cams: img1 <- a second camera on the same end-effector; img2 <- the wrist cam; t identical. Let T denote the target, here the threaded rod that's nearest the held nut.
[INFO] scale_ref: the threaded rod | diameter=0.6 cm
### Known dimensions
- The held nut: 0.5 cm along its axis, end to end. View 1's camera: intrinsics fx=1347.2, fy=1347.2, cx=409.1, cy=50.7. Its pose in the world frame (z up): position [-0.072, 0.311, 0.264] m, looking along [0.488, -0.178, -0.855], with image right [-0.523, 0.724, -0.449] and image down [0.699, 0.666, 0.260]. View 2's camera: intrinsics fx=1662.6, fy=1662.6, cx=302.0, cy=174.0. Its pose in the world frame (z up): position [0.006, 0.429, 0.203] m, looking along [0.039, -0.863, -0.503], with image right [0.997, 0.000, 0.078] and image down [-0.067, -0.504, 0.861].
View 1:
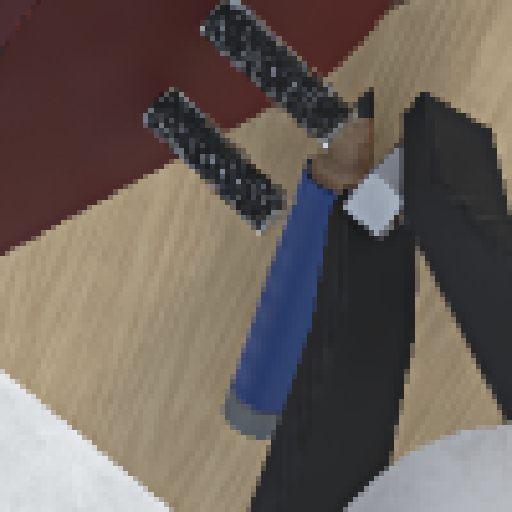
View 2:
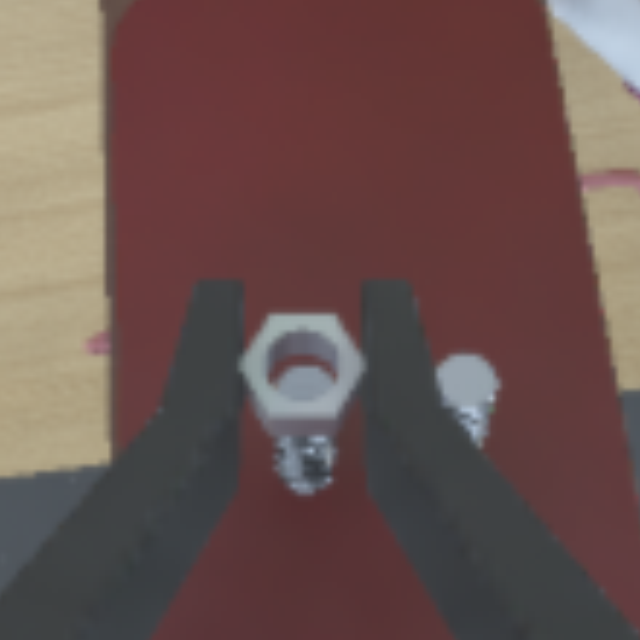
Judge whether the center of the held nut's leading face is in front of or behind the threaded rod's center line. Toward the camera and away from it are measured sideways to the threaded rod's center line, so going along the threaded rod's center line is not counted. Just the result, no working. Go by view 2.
In front

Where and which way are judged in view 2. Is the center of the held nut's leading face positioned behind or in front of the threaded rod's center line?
In front

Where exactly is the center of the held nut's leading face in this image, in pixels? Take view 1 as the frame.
[375, 173]

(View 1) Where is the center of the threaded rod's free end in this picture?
[342, 131]

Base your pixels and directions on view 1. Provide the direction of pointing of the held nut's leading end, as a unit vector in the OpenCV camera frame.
[-0.72, -0.67, 0.18]

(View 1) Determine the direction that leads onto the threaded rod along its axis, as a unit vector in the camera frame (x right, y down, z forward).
[-0.72, -0.67, 0.18]

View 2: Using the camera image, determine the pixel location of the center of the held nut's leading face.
[302, 388]

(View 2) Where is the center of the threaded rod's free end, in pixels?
[306, 392]

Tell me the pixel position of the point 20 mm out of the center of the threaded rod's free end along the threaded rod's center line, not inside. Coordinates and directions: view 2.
[306, 298]

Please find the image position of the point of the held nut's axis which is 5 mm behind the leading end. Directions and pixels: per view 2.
[302, 365]

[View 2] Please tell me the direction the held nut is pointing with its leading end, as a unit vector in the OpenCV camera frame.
[0.00, 0.50, 0.86]

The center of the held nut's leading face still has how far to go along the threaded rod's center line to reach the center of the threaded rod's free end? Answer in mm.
6 mm

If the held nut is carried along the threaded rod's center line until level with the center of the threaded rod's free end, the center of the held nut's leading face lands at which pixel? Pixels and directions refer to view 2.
[302, 414]

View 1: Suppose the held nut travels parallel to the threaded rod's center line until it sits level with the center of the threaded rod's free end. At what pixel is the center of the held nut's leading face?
[334, 134]

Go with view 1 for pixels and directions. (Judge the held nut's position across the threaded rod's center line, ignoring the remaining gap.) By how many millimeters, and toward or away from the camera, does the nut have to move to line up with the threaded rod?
2 mm away from the camera.

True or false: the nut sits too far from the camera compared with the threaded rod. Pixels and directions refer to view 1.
False
